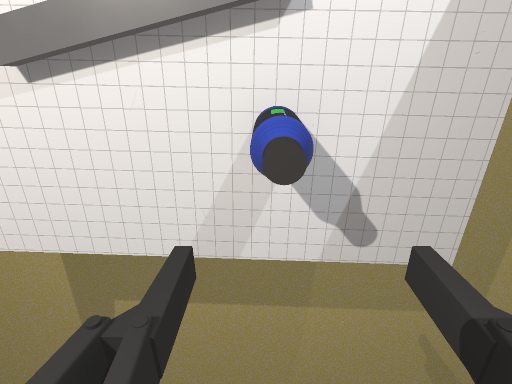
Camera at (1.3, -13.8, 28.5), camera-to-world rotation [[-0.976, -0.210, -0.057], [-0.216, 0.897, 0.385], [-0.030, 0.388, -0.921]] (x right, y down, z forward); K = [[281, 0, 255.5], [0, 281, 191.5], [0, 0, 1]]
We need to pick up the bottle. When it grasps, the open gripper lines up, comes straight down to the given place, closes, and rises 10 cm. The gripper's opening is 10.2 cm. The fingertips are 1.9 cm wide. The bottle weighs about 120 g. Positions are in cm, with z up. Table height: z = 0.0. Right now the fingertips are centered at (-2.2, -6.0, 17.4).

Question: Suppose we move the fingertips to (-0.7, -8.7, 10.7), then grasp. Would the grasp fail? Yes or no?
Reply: No

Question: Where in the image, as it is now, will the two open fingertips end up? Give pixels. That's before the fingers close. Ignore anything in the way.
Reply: (199, 163) and (355, 162)

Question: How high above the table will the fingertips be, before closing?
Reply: 10.7 cm

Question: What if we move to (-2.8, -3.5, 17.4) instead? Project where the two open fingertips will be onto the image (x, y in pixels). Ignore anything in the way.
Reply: (198, 303) and (397, 304)

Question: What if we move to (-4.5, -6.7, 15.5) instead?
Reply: (245, 238) and (438, 238)

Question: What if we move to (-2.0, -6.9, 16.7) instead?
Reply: (195, 238) and (405, 238)

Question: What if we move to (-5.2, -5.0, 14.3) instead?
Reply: (252, 253) and (424, 254)

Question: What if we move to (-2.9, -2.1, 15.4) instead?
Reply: (204, 295) and (374, 296)

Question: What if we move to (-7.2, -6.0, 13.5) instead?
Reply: (287, 240) and (455, 240)

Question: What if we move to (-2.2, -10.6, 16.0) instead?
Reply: (214, 165) and (436, 163)
